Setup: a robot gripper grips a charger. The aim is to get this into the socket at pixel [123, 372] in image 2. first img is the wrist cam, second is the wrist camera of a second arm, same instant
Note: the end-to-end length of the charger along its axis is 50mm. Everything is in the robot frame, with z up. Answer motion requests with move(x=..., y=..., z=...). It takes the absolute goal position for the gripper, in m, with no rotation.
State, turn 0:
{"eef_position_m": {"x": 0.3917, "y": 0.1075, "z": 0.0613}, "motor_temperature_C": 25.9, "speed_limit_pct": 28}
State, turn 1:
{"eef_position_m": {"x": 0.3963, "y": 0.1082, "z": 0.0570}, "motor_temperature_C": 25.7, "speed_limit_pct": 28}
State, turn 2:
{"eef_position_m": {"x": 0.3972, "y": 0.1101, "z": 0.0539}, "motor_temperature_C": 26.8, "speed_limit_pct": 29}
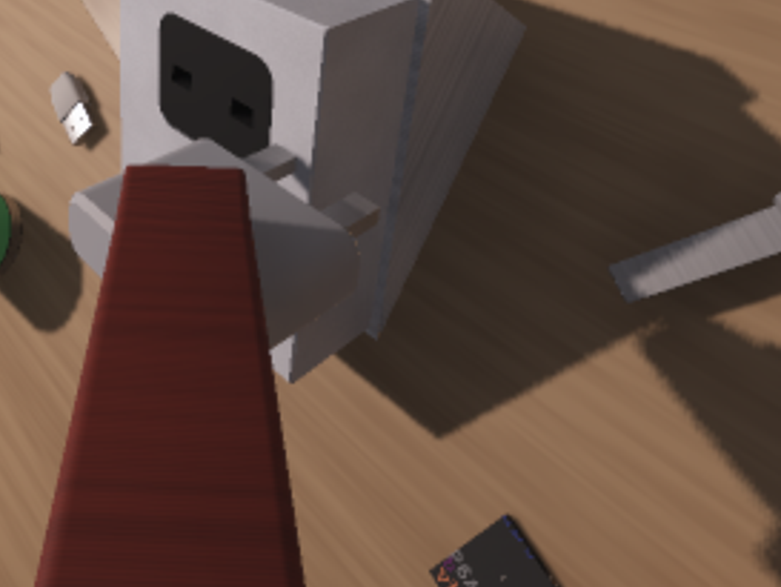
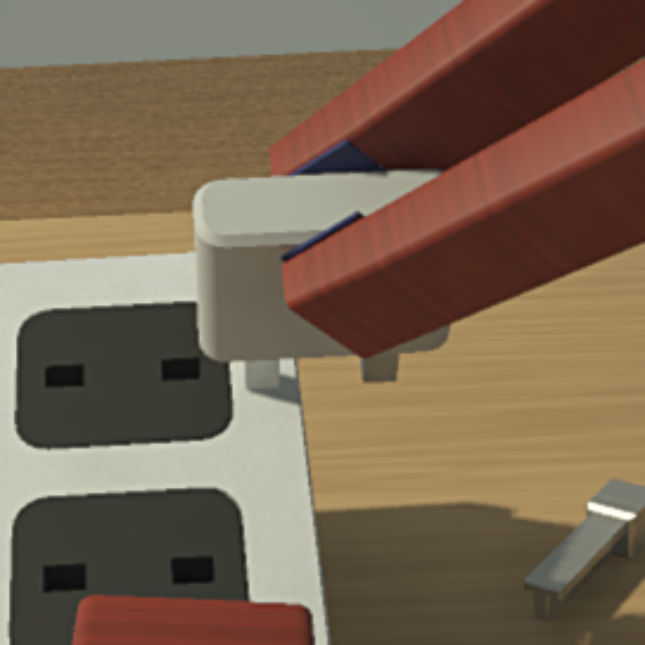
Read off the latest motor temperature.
26.8 C

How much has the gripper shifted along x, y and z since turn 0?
{"x": 0.0055, "y": 0.0026, "z": -0.0074}

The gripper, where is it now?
{"x": 0.3972, "y": 0.1101, "z": 0.0539}
